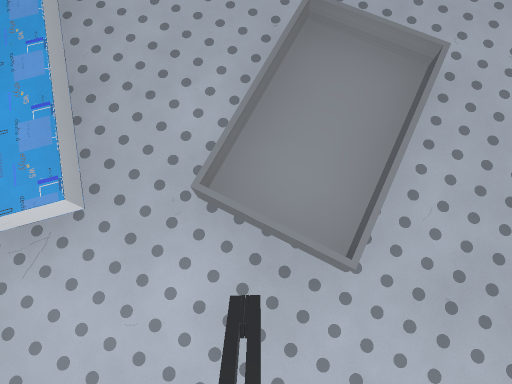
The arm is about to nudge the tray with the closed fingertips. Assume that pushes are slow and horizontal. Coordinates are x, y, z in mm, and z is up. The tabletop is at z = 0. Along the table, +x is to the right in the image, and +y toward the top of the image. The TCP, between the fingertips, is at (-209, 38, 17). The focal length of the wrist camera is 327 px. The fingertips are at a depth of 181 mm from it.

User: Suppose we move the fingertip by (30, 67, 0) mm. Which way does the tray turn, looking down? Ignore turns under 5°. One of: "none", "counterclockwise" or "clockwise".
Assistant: none
